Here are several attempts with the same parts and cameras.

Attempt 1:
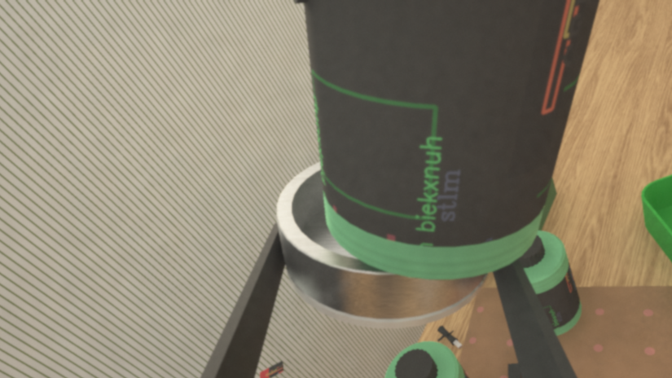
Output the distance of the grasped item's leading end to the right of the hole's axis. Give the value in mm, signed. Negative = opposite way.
14.0

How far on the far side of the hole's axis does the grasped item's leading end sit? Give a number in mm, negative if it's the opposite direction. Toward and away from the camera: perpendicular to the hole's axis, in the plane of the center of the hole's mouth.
-13.9
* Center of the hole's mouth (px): (387, 198)
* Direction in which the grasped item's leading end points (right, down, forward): [0.00, 0.79, 0.61]

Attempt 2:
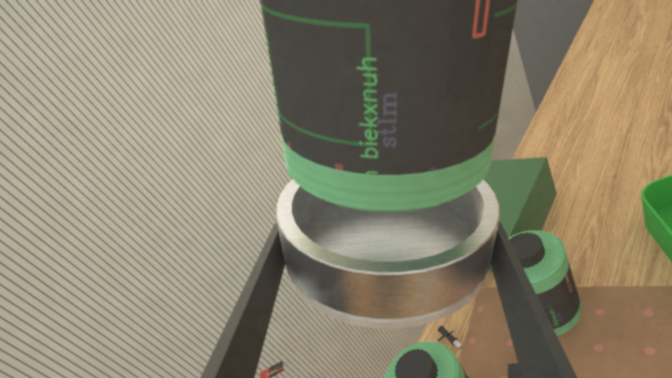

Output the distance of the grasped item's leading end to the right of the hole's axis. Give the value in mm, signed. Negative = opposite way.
0.0

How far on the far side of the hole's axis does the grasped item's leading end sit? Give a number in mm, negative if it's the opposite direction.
0.0
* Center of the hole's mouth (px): (387, 198)
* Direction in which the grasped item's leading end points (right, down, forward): [0.00, 0.79, 0.61]

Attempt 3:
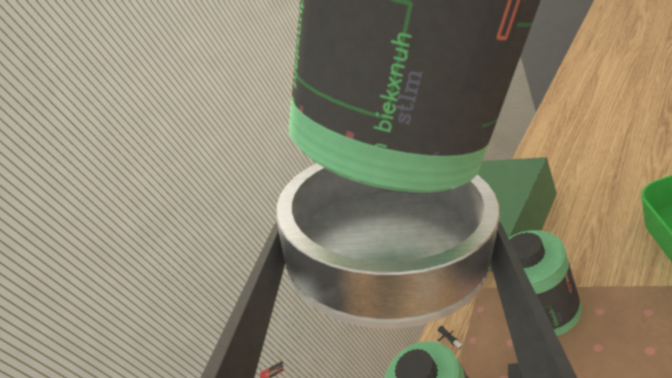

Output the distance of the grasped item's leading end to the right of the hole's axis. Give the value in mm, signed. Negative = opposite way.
-0.8

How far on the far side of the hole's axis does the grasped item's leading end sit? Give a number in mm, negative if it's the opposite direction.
8.4
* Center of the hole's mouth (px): (387, 198)
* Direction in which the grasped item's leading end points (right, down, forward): [-0.20, 0.81, 0.55]

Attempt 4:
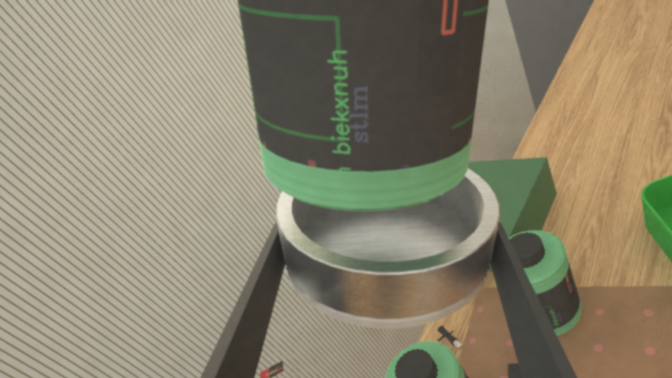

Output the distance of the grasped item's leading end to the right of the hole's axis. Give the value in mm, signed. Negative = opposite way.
-6.9

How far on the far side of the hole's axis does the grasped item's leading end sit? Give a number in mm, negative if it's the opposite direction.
-0.7
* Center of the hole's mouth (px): (387, 198)
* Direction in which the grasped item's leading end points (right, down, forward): [-0.01, 0.83, 0.55]

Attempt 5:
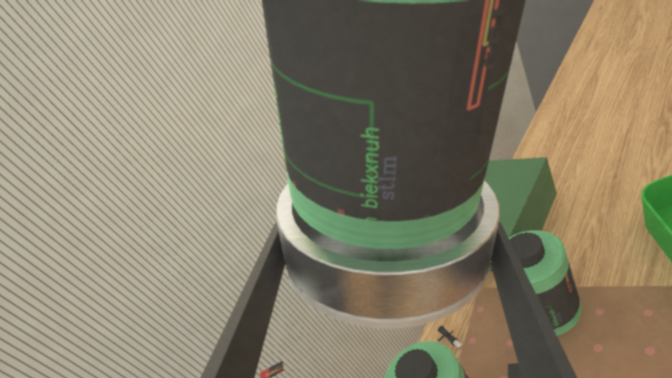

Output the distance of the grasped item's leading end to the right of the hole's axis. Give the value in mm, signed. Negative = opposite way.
-0.9

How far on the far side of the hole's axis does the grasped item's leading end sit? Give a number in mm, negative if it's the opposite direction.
2.5
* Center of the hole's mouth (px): (387, 198)
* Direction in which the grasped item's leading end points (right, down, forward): [-0.03, 0.73, 0.68]

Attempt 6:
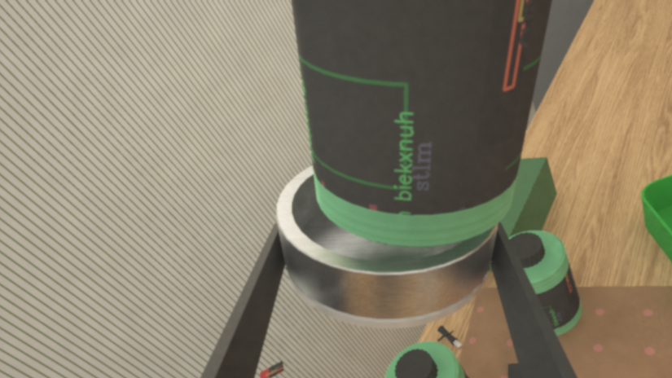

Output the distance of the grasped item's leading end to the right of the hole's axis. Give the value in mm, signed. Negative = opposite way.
8.6

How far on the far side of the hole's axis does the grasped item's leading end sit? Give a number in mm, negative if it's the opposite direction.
-0.9
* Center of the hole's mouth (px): (387, 198)
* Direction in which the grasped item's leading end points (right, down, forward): [0.02, 0.79, 0.62]

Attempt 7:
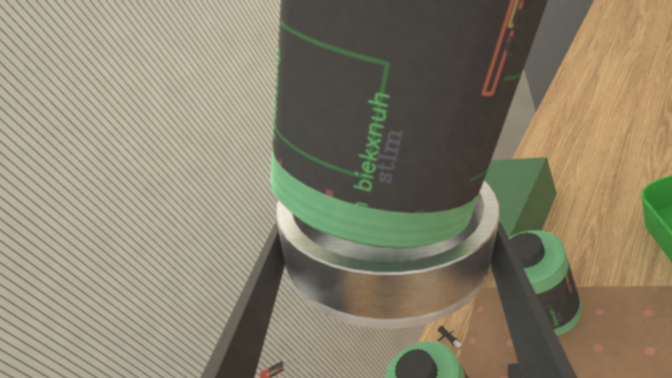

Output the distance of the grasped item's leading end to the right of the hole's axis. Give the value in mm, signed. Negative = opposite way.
-5.0

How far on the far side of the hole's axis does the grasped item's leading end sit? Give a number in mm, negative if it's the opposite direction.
-6.4
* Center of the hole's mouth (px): (387, 198)
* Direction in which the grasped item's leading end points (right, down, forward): [-0.19, 0.82, 0.54]
